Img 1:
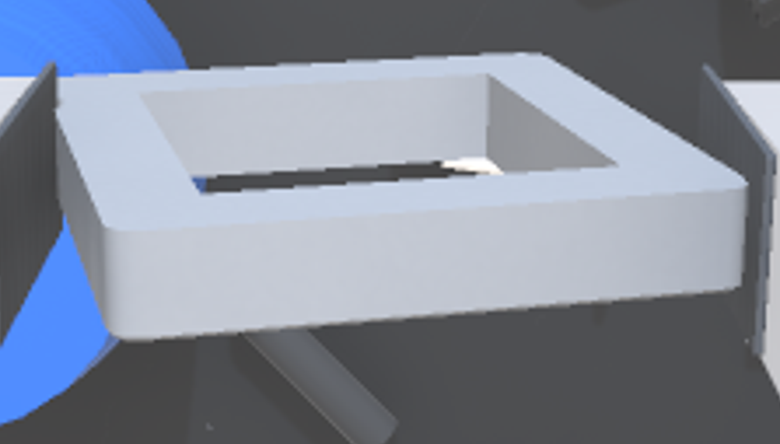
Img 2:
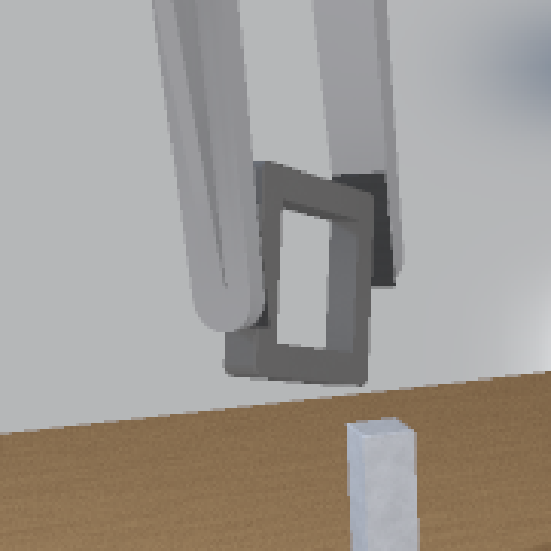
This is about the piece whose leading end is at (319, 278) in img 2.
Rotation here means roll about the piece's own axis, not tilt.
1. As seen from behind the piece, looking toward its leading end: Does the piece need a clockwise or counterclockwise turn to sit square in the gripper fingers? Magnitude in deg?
clockwise, 15 degrees
